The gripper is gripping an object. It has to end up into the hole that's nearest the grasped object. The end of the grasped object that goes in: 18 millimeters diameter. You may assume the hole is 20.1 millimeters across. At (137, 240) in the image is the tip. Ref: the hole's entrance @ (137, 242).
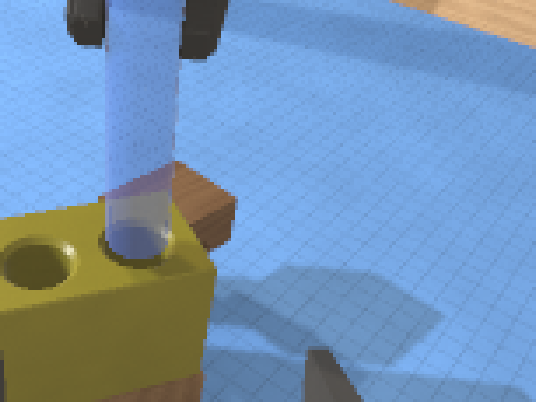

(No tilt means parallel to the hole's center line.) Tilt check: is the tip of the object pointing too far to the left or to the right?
right

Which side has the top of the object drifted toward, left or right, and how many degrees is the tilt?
Left, 2.2°

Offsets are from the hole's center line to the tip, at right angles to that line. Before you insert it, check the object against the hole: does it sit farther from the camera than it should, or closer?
Closer

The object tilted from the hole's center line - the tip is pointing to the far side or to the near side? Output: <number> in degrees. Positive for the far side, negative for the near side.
1.9

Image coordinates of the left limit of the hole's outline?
(104, 240)

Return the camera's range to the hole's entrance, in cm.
22.2 cm

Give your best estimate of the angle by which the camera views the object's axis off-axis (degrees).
48.1

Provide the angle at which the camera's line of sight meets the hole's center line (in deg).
49.9

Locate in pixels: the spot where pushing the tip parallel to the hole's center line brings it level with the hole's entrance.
(136, 254)

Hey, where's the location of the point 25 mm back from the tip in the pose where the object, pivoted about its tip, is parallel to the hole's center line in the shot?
(143, 171)
